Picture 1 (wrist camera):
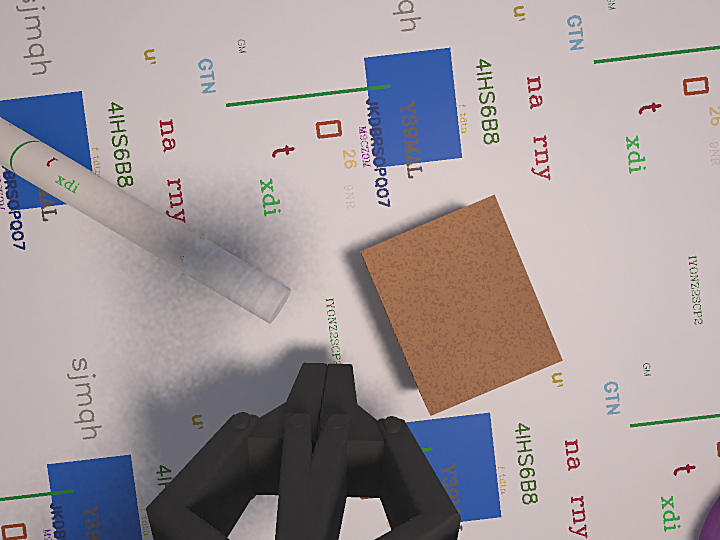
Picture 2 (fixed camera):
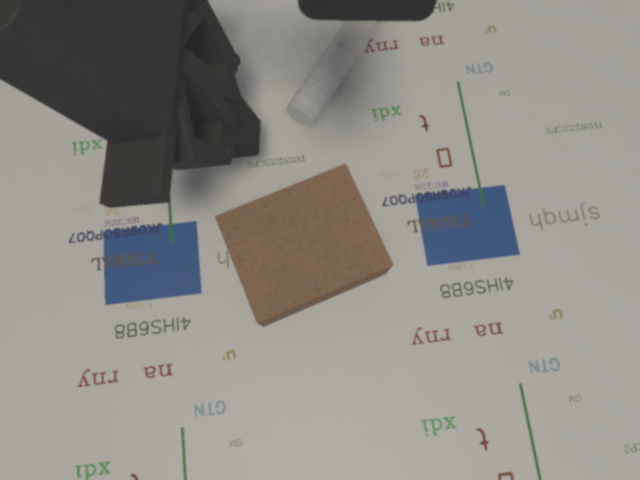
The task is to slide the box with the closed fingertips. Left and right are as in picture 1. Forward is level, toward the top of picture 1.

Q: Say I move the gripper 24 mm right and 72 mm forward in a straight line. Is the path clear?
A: No
